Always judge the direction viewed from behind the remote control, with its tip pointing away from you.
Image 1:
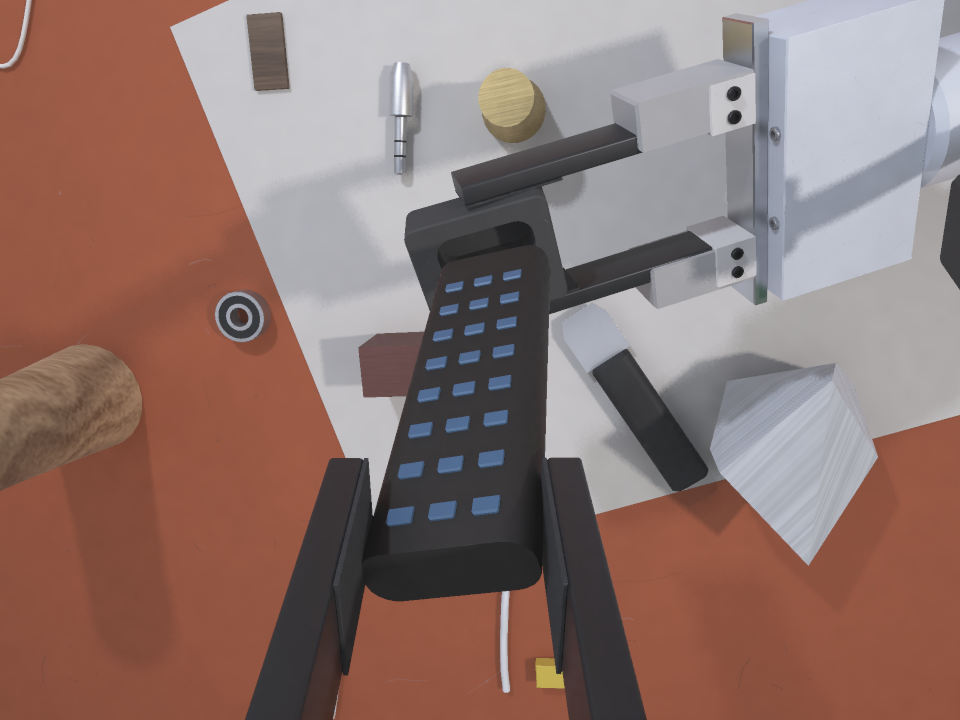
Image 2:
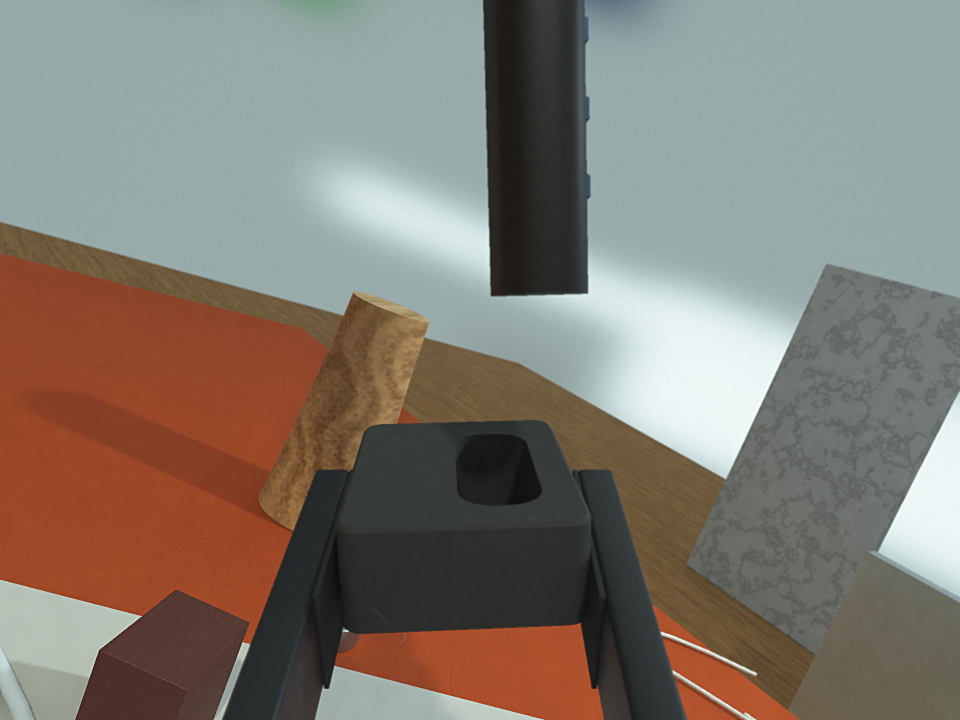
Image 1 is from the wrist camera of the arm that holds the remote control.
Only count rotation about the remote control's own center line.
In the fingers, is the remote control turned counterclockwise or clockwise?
counterclockwise
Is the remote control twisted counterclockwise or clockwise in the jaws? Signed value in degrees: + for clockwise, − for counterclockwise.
-17
